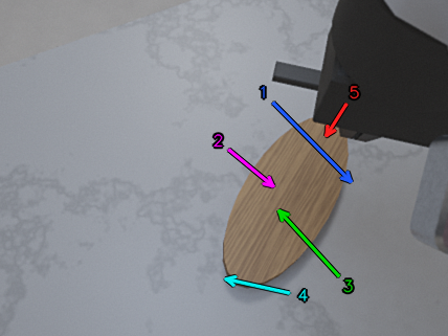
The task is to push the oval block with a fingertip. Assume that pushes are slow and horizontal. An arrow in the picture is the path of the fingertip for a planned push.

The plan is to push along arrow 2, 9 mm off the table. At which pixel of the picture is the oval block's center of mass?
(286, 198)

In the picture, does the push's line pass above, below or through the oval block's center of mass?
Through it

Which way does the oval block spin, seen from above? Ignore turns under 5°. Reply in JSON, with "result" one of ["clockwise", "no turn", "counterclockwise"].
{"result": "no turn"}
